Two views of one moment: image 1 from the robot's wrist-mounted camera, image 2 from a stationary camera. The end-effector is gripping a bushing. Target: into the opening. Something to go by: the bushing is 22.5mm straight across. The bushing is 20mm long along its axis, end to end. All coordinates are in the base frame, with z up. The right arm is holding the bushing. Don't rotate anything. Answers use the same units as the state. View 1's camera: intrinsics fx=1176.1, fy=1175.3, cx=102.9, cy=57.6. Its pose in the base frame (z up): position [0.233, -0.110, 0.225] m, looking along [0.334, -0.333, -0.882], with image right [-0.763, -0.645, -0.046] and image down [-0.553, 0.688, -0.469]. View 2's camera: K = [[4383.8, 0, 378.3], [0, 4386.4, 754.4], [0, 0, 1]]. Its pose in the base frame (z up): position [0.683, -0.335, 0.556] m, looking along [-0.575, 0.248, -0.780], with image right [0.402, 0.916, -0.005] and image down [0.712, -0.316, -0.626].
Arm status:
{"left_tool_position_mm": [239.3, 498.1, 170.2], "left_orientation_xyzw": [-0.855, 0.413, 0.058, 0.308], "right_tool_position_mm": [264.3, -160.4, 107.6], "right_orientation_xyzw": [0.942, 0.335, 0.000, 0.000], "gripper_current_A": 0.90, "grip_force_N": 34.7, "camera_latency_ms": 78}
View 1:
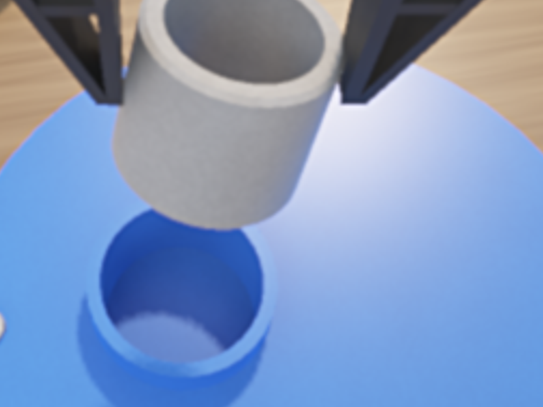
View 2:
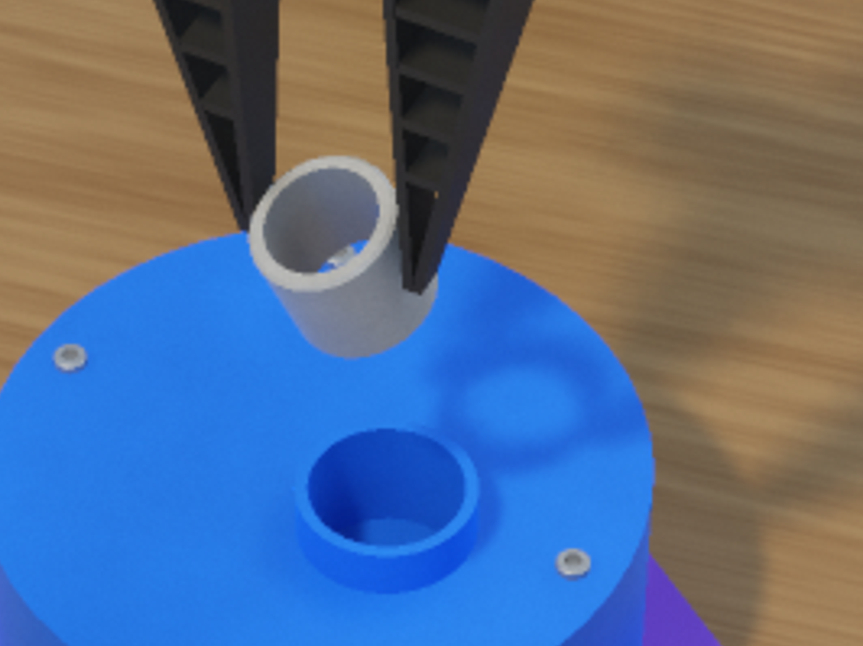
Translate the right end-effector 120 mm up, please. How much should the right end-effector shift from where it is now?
[0.0, 0.0, 120.0]
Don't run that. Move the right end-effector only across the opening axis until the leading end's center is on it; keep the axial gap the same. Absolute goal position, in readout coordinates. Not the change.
[264.9, -157.5, 107.6]
